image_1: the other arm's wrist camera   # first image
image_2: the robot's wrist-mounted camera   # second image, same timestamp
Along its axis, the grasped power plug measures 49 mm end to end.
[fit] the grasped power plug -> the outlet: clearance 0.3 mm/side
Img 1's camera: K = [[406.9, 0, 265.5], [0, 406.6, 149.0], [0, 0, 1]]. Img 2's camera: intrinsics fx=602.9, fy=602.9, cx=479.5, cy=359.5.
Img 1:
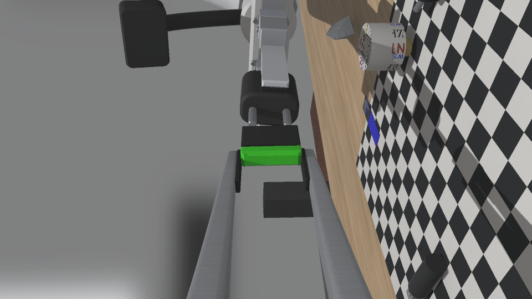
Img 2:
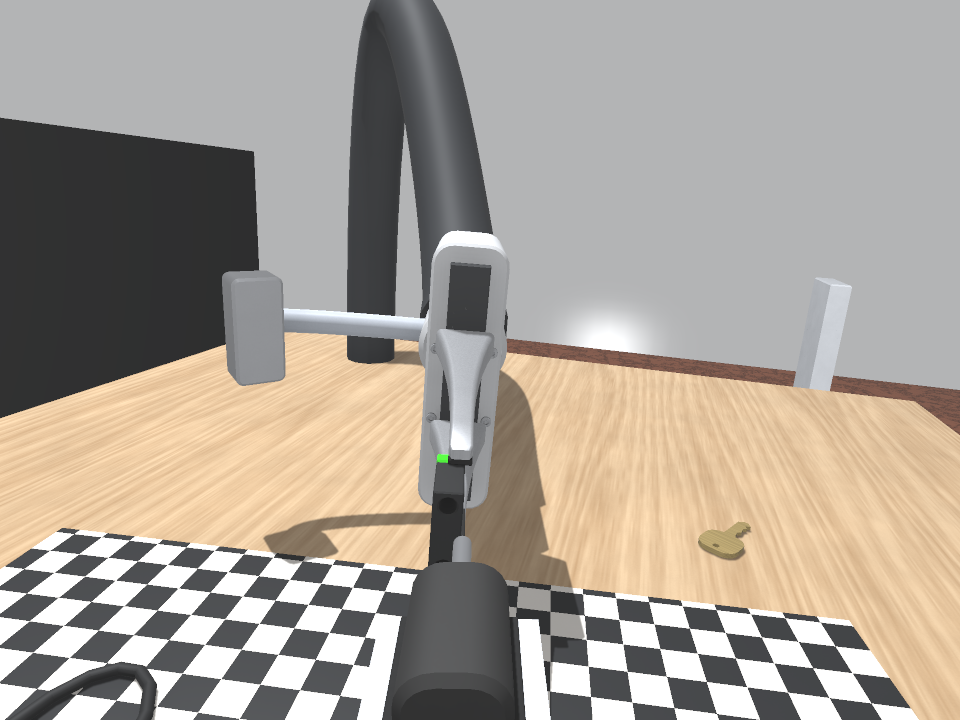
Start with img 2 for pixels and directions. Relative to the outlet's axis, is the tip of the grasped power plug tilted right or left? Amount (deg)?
1.3° right
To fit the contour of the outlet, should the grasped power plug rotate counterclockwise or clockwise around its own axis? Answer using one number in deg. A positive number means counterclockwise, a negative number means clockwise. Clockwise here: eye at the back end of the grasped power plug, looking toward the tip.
-4.8
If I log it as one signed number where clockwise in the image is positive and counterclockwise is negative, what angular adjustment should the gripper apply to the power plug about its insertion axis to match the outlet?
4.8°
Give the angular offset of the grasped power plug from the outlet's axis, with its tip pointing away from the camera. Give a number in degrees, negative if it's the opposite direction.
-0.2
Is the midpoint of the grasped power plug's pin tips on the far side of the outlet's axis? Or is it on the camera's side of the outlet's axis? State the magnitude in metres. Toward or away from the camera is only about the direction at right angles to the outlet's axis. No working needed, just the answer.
0.0006 m to the far side
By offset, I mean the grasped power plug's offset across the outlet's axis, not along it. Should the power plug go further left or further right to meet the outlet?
left
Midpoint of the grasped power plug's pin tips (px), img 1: (270, 125)
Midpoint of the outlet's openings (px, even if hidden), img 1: (269, 132)
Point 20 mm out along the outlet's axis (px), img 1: (269, 113)
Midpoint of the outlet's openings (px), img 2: (445, 537)
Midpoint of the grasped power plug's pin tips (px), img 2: (462, 576)
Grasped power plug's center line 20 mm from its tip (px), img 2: (459, 636)
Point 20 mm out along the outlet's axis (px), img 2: (442, 586)
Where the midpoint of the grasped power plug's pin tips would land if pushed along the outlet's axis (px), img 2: (463, 540)
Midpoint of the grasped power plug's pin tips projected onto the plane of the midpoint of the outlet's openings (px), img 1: (270, 140)
